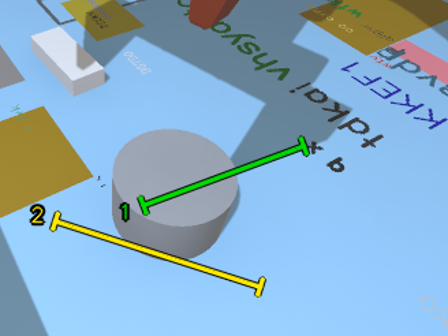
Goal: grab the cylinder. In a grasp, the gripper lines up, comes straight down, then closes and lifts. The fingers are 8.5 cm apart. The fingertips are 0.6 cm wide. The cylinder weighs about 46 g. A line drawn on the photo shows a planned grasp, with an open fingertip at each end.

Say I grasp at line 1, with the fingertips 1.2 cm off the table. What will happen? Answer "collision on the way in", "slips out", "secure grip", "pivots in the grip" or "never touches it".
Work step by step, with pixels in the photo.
Open fingertips: (143, 205) and (303, 146)
Way in: a finger hits the cylinder at (149, 188).
Answer: collision on the way in
